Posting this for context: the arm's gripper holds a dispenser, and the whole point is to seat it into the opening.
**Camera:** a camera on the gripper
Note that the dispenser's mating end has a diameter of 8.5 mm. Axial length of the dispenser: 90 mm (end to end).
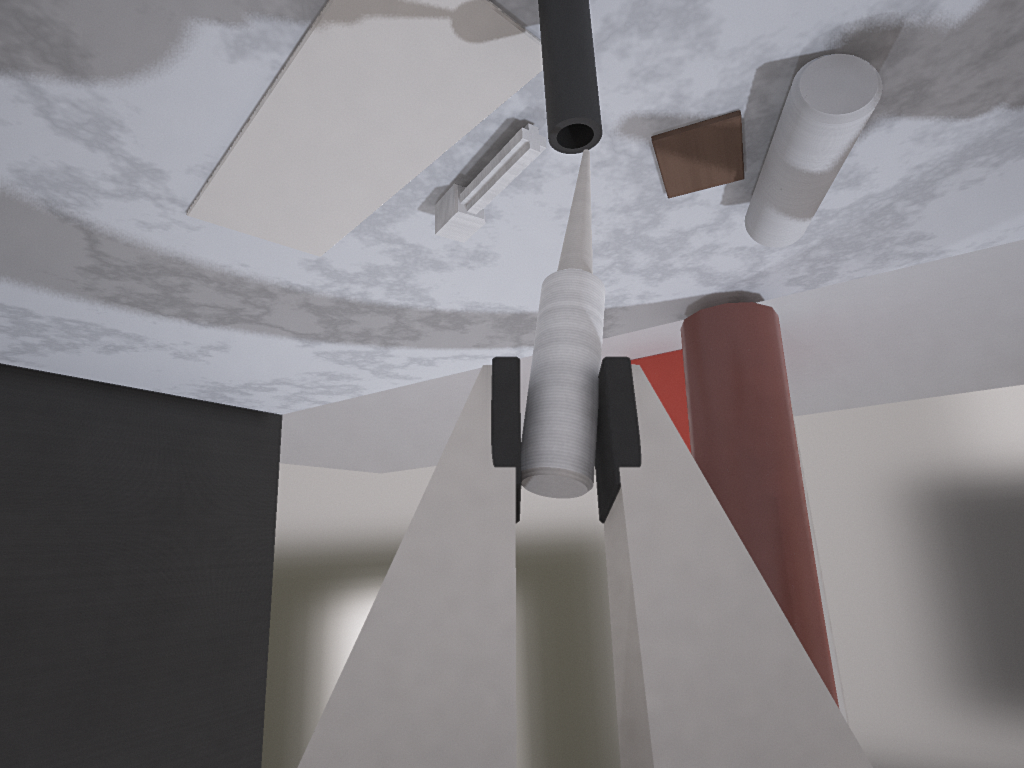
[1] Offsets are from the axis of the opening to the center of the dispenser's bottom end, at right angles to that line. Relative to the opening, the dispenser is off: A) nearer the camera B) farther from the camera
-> A
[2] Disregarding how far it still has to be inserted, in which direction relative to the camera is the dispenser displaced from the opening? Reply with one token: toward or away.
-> toward
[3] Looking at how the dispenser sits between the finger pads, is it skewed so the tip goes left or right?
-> right
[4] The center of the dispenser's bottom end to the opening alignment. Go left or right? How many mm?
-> left, 2.5 mm
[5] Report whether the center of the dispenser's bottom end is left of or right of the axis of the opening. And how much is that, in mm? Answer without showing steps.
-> right, 2.5 mm
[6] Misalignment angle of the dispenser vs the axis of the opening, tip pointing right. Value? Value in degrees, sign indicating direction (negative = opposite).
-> 7
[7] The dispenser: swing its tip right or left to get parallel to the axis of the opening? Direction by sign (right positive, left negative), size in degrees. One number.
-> -7
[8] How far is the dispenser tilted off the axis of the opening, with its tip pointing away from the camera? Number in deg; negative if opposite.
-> 16
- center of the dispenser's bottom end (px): [586, 152]
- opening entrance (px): [575, 136]
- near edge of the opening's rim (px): [573, 123]
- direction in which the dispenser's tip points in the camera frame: [0.13, -0.86, 0.49]
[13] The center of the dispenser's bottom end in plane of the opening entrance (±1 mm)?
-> no
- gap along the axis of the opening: 7.2 mm
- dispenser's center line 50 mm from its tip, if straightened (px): [603, 336]
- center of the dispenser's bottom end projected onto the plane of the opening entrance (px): [584, 128]
